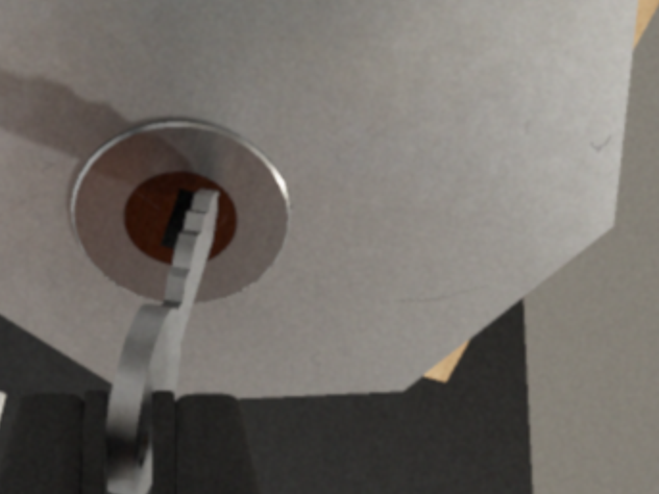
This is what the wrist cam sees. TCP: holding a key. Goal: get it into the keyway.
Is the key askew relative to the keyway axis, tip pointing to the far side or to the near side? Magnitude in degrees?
Near side, 12°

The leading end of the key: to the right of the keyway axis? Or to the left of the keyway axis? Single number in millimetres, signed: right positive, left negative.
3.4

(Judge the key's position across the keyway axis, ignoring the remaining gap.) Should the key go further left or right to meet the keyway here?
left

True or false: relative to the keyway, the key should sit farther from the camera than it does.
True

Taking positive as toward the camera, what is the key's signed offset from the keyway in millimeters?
+5.3 mm

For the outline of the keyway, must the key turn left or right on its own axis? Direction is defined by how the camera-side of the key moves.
Right

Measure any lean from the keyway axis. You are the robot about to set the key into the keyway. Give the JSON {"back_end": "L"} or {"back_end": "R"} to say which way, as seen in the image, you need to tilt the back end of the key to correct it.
{"back_end": "R"}

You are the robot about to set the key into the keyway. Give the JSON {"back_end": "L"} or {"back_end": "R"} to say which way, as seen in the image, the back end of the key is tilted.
{"back_end": "L"}

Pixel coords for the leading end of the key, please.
(209, 197)

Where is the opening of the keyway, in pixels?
(180, 219)

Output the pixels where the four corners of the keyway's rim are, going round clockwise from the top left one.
(179, 187), (201, 193), (181, 251), (159, 245)

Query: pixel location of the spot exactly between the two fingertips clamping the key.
(129, 418)

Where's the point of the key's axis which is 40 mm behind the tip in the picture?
(123, 466)

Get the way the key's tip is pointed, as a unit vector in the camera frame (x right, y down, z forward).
[0.25, -0.73, 0.64]

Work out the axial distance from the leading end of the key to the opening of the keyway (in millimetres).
2.6 mm

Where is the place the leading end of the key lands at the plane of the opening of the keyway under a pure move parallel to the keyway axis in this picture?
(209, 186)
